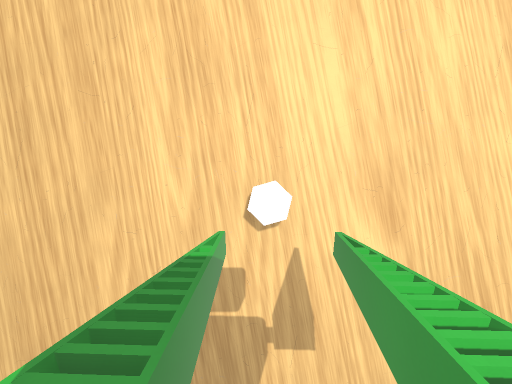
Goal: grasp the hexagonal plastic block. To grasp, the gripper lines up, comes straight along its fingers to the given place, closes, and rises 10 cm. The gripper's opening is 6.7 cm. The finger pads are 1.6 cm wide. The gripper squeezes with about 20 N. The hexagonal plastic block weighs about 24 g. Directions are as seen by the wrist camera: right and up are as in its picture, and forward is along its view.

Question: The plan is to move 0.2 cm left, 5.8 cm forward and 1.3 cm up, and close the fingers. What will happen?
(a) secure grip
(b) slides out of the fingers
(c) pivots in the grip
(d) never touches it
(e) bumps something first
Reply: a

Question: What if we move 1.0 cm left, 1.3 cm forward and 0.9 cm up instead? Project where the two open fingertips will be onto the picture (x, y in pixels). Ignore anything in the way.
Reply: [213, 224] and [312, 225]

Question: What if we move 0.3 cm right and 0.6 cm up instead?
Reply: [230, 233] and [338, 234]
